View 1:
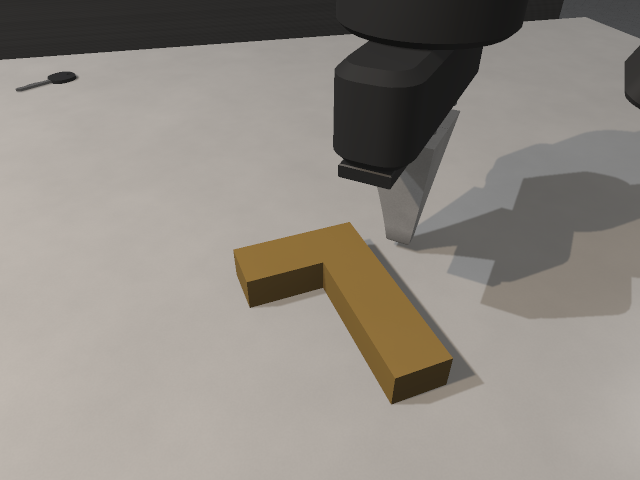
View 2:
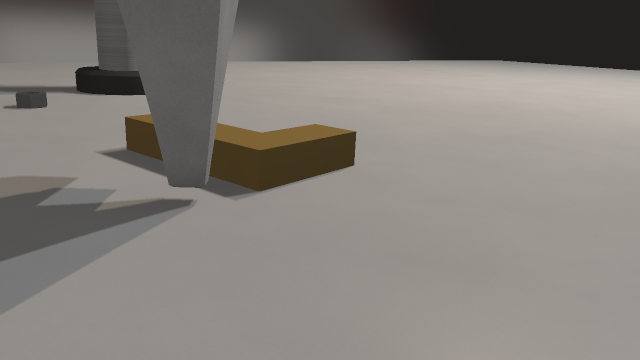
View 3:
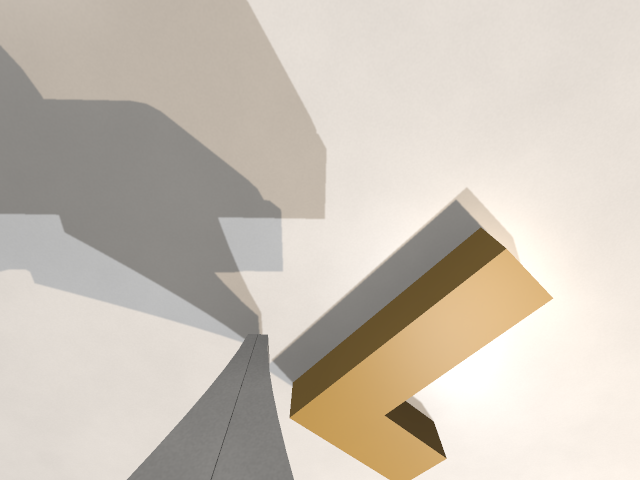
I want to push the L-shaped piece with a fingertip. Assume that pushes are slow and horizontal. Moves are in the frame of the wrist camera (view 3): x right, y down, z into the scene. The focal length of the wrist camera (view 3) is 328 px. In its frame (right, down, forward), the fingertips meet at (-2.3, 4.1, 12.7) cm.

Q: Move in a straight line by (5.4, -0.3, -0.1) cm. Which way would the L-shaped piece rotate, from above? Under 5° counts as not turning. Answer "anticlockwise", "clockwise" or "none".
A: clockwise

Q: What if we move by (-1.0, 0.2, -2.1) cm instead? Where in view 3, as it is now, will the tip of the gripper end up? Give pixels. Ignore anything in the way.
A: (217, 373)
